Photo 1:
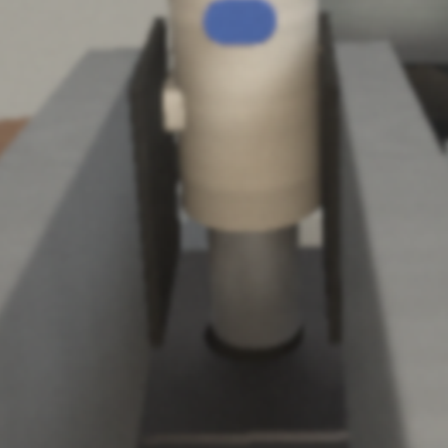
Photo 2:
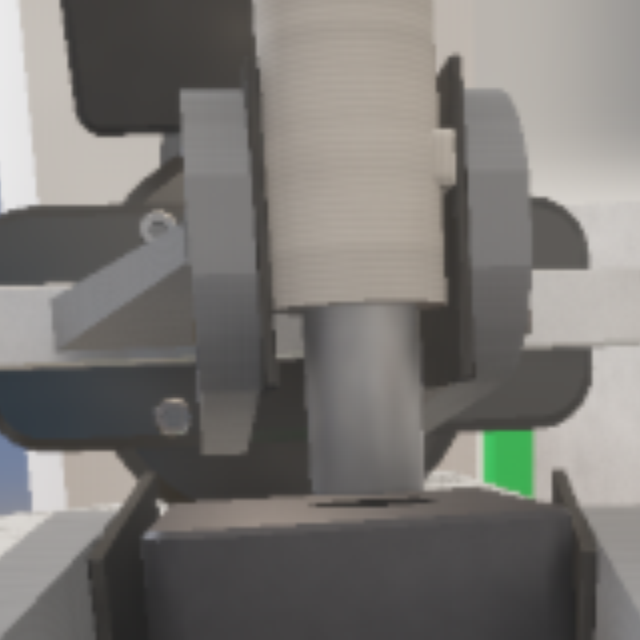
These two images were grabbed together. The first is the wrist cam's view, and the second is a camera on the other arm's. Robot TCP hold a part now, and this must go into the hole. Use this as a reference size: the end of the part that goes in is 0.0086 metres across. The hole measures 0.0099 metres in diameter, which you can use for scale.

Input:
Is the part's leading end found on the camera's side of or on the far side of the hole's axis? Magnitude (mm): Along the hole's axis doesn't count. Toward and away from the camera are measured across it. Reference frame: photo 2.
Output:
0.0 mm
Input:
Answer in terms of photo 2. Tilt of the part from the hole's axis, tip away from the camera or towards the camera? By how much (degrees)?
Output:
Away, 1 degree
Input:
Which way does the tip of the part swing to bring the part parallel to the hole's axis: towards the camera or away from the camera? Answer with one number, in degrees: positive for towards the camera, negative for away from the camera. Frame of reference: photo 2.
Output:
1
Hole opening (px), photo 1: (254, 333)
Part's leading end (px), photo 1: (257, 325)
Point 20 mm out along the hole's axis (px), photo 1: (246, 145)
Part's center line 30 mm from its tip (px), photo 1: (244, 30)
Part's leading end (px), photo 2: (368, 491)
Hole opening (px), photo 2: (373, 502)
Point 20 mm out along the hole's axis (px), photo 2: (359, 231)
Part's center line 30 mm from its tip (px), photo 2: (347, 76)
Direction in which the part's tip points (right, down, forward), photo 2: [0.05, 0.99, 0.14]
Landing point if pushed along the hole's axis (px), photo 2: (369, 503)
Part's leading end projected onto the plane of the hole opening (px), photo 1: (257, 333)
